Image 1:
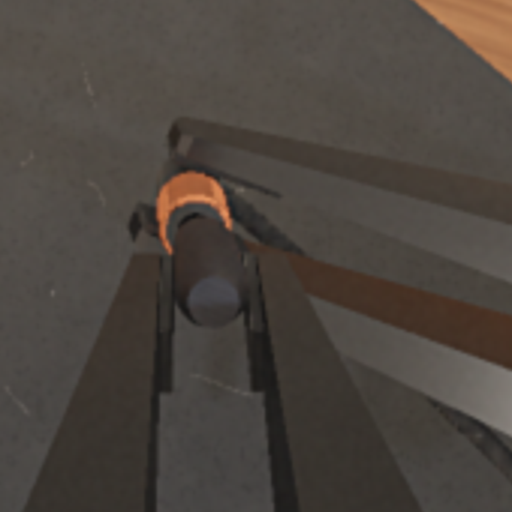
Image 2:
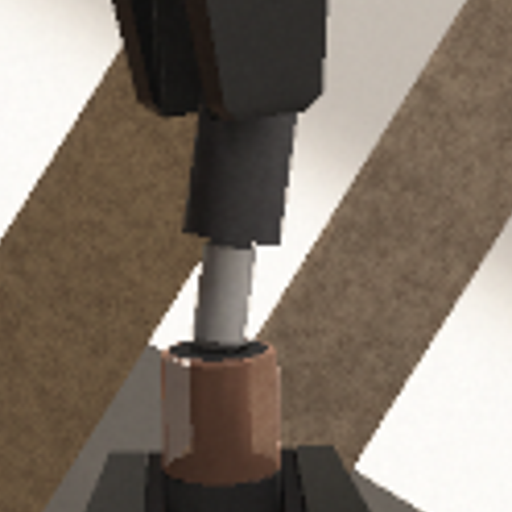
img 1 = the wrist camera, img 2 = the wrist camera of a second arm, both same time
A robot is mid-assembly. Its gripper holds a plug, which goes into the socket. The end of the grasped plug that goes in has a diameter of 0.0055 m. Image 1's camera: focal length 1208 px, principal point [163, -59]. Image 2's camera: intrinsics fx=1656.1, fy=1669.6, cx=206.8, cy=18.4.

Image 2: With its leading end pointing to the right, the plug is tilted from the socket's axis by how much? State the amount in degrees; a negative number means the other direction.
-9.4
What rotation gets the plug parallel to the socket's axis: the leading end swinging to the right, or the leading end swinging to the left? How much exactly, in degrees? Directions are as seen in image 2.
Right, 9.4°
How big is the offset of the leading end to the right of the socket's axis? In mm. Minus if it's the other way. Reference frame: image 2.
-0.2
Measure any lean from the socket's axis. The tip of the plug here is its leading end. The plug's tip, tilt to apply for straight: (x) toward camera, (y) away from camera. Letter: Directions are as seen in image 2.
y
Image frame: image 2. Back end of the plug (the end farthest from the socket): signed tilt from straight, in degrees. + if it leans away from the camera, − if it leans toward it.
6.0°
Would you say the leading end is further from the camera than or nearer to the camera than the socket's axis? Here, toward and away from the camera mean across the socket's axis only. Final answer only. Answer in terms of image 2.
Nearer
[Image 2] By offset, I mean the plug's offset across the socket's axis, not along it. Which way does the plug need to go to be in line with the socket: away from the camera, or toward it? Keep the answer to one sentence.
It needs to go away from the camera.
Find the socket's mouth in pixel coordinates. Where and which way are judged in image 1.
[195, 230]
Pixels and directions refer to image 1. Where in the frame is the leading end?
[202, 235]
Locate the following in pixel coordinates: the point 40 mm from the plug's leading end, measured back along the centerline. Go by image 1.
[212, 292]
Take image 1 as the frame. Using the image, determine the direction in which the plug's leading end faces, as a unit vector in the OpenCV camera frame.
[0.00, 0.05, 1.00]
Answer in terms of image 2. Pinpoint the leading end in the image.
[216, 347]
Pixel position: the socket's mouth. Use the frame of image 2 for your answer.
[218, 349]
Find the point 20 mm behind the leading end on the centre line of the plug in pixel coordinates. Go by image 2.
[243, 150]
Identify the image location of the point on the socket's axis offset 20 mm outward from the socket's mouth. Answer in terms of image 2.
[213, 153]
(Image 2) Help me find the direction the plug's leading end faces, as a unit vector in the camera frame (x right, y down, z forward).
[-0.13, 0.99, -0.07]
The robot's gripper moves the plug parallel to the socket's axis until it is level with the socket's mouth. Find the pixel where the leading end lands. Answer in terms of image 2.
[217, 352]
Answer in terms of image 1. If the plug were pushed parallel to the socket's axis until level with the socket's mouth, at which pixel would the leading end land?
[201, 234]
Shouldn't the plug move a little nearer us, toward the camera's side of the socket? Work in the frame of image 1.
Yes
